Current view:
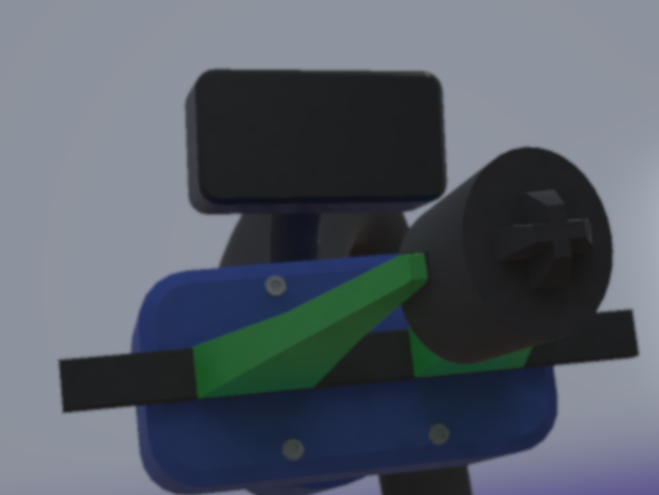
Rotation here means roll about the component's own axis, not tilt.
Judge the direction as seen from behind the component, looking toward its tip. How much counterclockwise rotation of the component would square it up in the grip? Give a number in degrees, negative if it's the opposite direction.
+2

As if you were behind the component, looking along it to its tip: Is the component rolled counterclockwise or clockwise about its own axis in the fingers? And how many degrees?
clockwise, 2 deg
